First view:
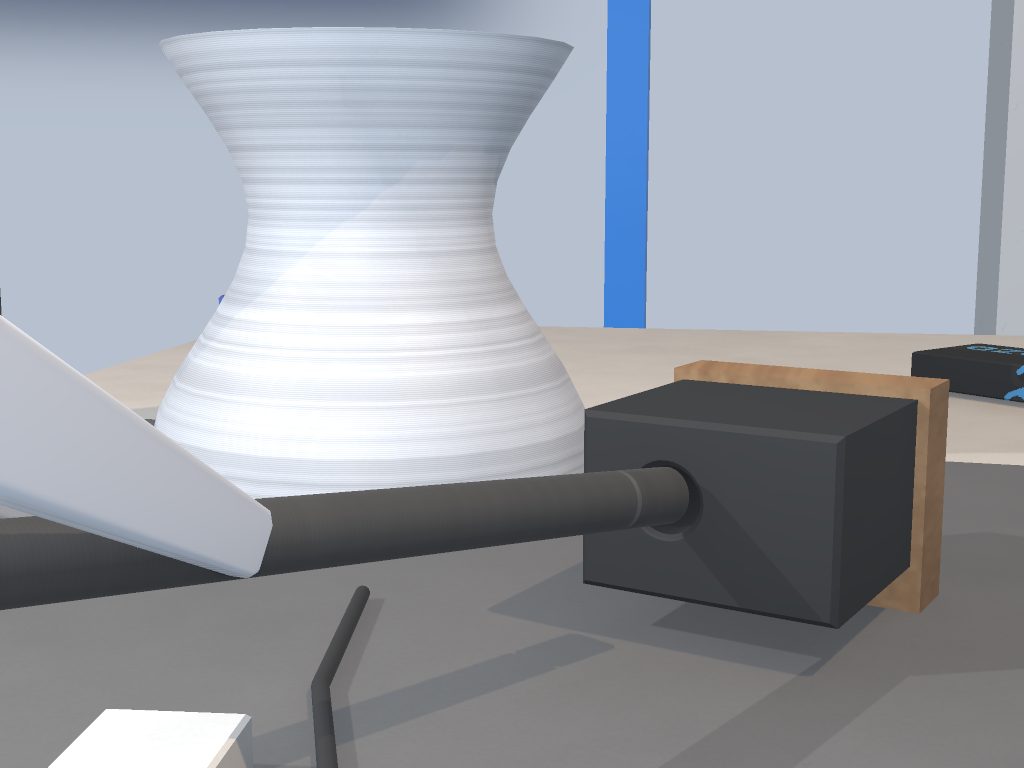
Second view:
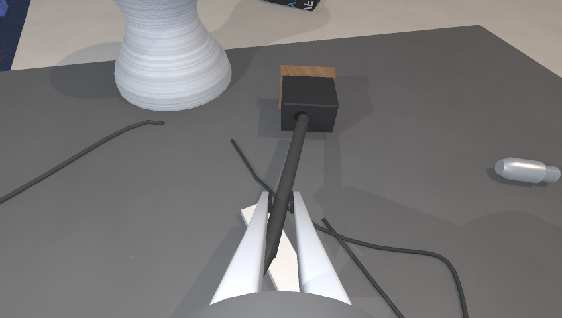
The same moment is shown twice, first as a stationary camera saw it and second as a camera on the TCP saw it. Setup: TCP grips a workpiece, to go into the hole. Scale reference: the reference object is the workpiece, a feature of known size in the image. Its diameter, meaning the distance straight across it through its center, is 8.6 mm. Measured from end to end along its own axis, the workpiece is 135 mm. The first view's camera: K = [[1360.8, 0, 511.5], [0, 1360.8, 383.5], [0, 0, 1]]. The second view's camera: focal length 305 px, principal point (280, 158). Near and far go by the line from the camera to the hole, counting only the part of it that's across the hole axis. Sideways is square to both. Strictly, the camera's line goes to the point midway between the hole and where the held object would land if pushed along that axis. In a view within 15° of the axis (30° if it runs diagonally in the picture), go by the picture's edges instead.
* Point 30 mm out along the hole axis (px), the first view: (570, 545)
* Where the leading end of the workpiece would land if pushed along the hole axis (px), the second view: (303, 116)
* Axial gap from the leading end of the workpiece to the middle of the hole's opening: 2.3 mm
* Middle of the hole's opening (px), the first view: (665, 500)
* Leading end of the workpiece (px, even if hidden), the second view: (303, 118)
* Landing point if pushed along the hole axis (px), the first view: (676, 491)
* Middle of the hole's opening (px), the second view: (300, 117)
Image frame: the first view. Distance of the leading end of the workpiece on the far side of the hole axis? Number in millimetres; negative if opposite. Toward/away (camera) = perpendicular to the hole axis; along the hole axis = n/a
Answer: -2.4
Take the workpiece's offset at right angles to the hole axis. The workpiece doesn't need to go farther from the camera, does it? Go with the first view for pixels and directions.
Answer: Yes, it does.
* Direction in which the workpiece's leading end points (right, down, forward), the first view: [0.68, 0.00, 0.73]
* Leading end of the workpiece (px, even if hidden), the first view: (669, 494)
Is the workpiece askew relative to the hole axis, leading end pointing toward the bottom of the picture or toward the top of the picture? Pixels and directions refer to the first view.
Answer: Down
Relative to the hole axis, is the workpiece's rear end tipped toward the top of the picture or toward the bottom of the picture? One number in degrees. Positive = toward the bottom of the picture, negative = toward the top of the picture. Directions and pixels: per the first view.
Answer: -11
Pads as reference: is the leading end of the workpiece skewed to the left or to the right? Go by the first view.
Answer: Right
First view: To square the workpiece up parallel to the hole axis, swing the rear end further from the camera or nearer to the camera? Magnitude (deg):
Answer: 7 degrees nearer
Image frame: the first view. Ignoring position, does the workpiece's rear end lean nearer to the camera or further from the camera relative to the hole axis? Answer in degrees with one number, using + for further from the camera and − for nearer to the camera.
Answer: 7
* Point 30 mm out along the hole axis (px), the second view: (302, 144)
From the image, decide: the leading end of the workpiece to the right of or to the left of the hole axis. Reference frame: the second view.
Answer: Right
